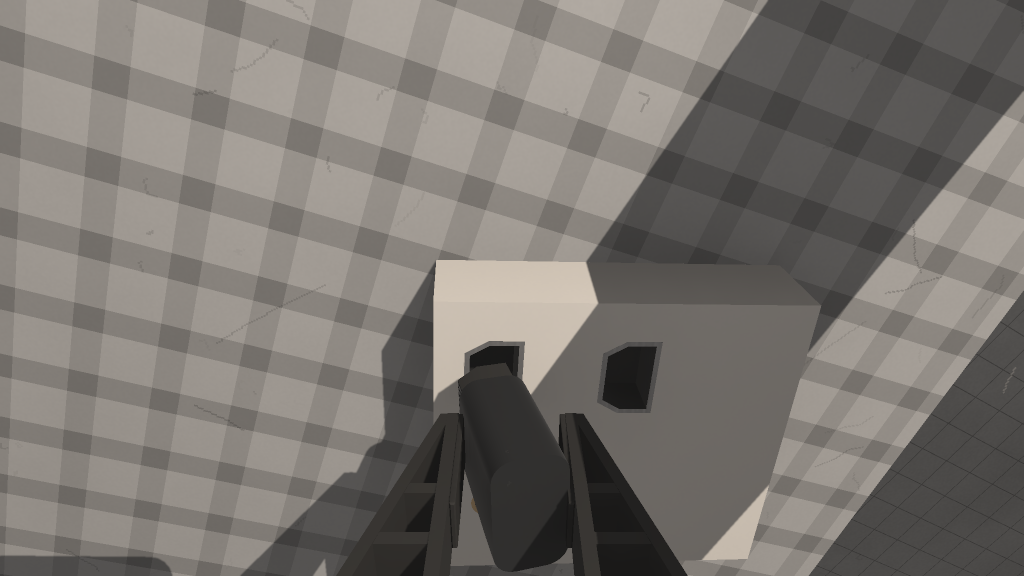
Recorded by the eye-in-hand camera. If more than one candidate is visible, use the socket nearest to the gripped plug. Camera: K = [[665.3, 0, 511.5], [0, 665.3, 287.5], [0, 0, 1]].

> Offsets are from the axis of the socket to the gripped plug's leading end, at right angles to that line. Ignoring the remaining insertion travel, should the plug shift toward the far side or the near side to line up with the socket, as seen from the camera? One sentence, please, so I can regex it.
It should shift toward the near side.
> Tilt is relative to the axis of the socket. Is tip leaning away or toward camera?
away
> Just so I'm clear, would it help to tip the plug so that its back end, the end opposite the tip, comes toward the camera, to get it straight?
No
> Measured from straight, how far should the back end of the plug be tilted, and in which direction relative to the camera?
5°, away from the camera
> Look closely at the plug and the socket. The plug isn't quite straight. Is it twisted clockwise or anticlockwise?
anticlockwise
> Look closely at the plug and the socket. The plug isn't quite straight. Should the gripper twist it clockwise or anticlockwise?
clockwise
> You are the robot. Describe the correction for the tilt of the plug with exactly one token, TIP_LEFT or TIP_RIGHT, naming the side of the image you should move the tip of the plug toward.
TIP_RIGHT
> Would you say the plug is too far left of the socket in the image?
Yes
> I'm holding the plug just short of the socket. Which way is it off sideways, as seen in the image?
Left.
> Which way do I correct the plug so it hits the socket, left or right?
right
